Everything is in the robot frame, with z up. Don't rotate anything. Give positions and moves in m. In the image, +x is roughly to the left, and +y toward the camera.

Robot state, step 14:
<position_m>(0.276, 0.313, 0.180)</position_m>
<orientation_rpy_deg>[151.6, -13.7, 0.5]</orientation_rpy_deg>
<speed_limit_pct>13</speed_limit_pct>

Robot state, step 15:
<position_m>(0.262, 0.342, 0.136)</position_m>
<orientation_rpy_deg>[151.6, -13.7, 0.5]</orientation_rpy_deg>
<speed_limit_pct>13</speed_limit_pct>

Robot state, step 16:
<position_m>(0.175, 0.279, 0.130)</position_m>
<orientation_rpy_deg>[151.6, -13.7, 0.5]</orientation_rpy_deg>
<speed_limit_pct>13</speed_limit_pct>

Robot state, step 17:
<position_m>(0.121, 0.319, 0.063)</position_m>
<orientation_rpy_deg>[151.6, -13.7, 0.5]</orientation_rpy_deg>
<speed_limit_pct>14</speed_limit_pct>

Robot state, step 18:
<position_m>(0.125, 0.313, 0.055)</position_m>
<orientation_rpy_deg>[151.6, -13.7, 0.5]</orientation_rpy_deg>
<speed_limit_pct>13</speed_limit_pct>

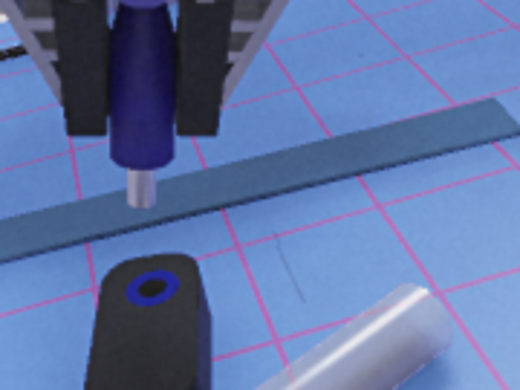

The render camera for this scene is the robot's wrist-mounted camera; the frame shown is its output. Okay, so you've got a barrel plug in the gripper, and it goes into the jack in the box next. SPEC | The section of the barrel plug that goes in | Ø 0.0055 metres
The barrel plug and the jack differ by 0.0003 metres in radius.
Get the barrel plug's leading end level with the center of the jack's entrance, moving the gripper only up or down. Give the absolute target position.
(0.125, 0.313, 0.035)

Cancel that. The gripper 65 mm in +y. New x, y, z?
(0.125, 0.378, 0.055)

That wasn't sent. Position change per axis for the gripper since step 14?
(-0.151, 0.000, -0.125)
